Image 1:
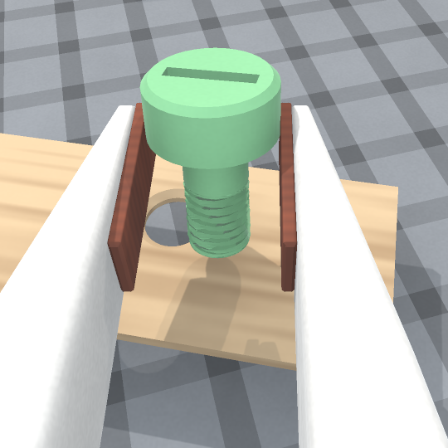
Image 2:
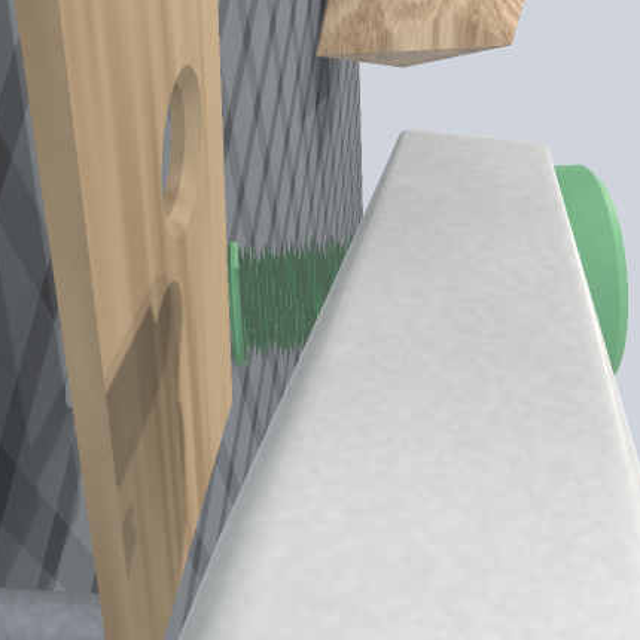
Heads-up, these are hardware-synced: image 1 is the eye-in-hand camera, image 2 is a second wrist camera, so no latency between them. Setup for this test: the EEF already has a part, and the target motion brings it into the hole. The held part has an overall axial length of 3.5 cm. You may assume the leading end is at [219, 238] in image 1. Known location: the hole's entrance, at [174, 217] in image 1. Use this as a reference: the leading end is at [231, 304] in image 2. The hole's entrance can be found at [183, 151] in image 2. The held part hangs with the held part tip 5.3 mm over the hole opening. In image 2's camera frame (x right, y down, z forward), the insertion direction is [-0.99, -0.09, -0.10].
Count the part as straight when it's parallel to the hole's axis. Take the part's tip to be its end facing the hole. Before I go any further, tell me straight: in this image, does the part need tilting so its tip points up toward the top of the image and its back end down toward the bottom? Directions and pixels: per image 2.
Yes

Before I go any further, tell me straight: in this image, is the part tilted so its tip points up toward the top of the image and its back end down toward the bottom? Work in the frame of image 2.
No

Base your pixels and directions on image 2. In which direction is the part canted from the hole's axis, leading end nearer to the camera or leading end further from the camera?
Nearer

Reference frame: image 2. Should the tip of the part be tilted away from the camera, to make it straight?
Yes

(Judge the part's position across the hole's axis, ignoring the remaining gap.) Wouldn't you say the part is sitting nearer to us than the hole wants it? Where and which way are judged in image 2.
No

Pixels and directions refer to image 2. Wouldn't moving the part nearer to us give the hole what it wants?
Yes
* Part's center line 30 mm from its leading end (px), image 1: [212, 101]
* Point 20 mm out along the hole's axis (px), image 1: [163, 150]
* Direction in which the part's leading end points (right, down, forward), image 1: [0.00, 0.84, 0.54]
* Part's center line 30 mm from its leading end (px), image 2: [547, 282]
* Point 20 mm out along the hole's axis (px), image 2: [404, 172]
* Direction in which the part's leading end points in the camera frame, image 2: [-0.97, 0.06, -0.24]
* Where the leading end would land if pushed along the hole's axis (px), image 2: [172, 299]
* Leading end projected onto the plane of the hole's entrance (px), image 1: [220, 254]
